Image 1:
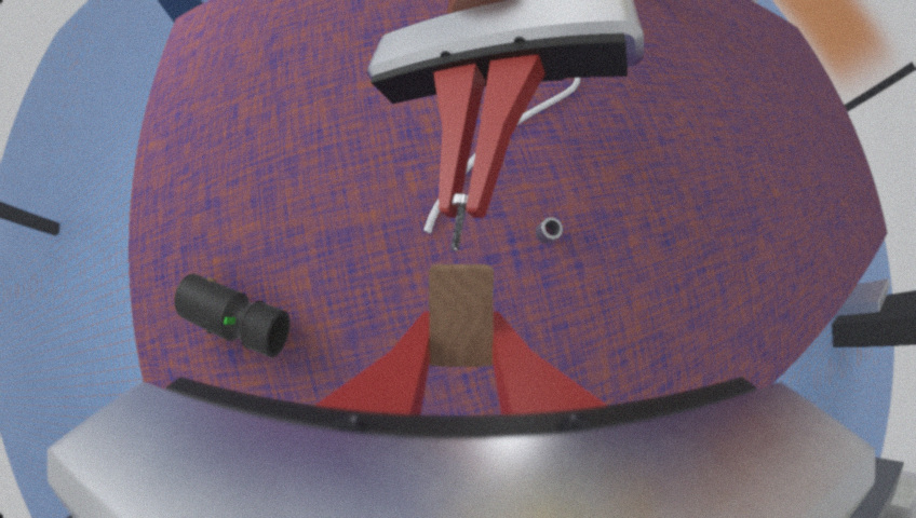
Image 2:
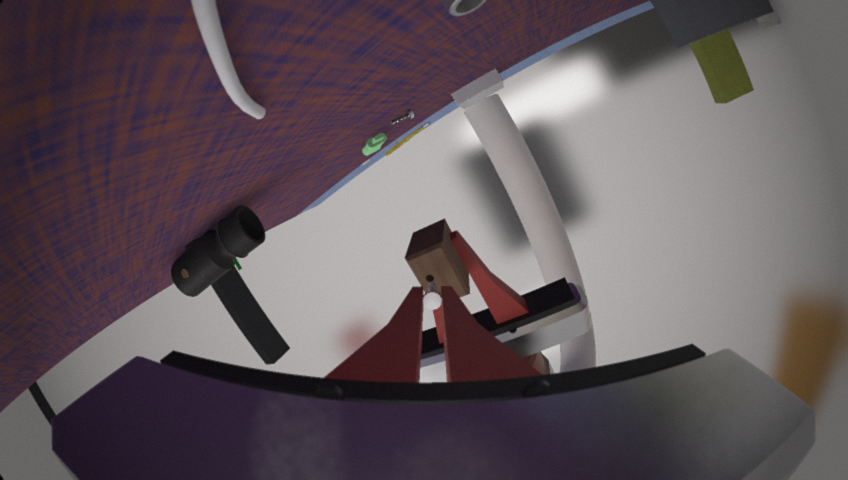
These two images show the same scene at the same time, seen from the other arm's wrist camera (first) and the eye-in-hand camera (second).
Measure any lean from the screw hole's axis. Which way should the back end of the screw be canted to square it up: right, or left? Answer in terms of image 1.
It should be canted left.
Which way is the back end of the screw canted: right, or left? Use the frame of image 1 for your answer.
It's canted right.
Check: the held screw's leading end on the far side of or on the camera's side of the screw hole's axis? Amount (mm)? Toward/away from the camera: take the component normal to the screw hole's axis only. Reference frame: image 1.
Camera's side, 1 mm
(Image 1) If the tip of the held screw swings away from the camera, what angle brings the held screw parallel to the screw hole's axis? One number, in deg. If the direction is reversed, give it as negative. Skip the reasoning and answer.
+10
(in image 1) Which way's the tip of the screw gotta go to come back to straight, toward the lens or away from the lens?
Away
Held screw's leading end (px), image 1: (454, 250)
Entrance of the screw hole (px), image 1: (451, 264)
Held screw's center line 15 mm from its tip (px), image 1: (462, 208)
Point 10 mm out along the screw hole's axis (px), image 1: (451, 234)
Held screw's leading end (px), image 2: (432, 284)
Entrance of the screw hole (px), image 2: (429, 278)
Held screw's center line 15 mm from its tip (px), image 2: (432, 297)
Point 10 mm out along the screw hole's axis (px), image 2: (427, 290)
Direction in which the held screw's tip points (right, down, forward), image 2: [0.01, -0.19, 0.98]
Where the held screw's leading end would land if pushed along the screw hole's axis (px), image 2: (432, 278)
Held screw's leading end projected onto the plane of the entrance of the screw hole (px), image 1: (454, 264)
